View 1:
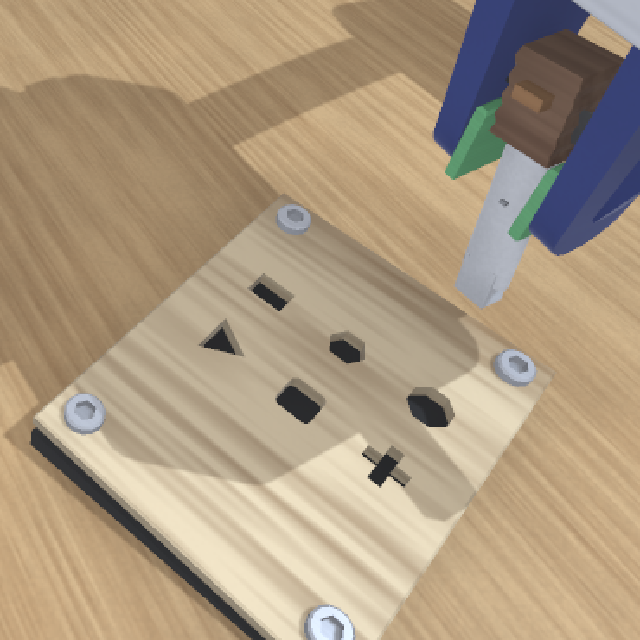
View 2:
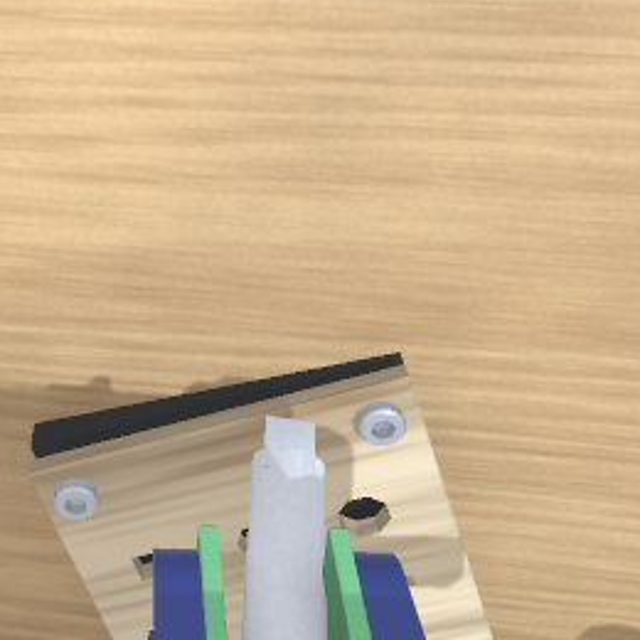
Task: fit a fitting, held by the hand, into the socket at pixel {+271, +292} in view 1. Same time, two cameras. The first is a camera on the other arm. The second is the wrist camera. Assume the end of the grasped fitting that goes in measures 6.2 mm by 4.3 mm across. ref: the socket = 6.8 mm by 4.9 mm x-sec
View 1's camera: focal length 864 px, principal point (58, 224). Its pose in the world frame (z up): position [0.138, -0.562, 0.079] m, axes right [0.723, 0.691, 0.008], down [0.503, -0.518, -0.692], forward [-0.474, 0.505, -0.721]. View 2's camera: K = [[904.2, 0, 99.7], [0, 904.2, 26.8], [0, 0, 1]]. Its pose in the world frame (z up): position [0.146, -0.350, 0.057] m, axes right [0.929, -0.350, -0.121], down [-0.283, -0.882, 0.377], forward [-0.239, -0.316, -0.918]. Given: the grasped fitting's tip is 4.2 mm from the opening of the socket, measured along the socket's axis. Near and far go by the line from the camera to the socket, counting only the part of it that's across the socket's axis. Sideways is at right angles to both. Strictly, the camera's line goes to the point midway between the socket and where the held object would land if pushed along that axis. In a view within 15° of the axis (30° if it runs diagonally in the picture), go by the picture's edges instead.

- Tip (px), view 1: (476, 293)
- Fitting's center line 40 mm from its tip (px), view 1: (556, 98)
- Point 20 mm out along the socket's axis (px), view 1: (304, 217)
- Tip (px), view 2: (289, 430)
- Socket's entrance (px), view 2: (158, 564)
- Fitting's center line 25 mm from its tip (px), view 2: (284, 615)
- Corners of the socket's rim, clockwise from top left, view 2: (131, 558), (174, 547), (185, 571), (142, 580)
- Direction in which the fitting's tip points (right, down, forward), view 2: [0.21, -0.39, 0.90]
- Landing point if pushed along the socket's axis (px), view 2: (284, 406)
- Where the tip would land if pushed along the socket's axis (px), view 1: (466, 307)

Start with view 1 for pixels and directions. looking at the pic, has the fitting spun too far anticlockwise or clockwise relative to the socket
clockwise

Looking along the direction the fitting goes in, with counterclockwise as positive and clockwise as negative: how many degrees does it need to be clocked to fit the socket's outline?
20°

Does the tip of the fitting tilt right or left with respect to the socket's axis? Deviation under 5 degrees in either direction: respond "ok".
Right

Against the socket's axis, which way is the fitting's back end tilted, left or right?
Left

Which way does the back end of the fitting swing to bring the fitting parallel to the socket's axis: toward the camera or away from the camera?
Toward

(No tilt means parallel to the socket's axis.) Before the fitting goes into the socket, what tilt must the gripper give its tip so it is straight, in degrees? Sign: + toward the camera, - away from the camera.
-2°

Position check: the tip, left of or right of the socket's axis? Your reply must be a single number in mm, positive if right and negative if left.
29.0

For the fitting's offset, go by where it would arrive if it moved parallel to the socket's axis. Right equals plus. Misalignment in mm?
29.0 mm
